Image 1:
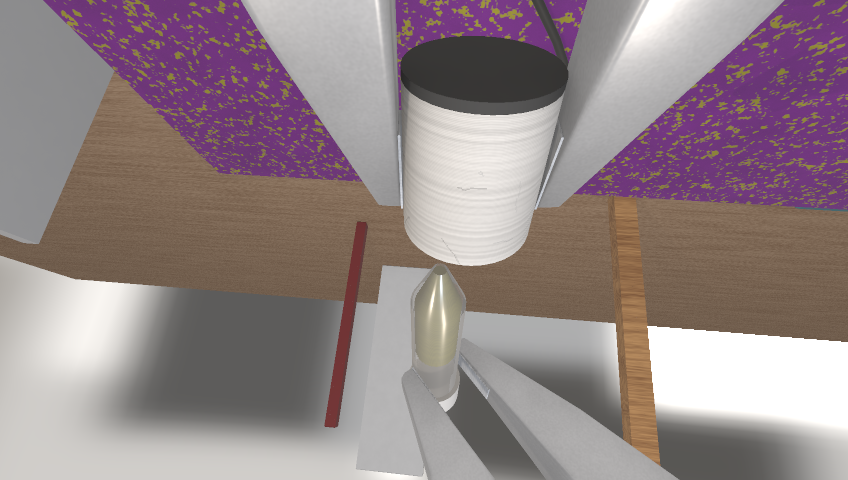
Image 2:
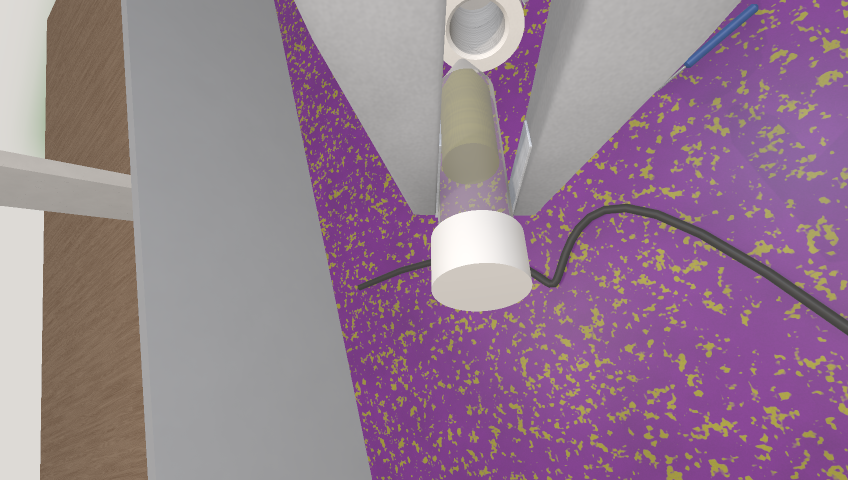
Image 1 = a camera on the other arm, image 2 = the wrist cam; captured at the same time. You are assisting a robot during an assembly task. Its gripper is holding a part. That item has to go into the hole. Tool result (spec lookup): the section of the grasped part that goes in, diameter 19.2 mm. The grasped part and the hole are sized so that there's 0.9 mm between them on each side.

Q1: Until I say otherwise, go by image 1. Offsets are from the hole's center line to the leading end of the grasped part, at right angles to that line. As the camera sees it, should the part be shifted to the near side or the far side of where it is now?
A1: the far side

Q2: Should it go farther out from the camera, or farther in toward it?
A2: Farther out from the camera, 1.7 mm.

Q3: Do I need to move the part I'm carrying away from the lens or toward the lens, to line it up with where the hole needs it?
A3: I need to move it away from the lens.

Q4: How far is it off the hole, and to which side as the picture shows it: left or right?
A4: 6.2 mm to the left

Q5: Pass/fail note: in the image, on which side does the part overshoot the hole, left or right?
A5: Left

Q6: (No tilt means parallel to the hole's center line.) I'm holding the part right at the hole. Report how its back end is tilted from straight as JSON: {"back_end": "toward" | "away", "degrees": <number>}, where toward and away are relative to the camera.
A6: {"back_end": "away", "degrees": 3}

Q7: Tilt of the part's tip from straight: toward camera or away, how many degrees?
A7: Toward, 3°

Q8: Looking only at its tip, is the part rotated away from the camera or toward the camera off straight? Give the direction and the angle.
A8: Toward the camera, 3°
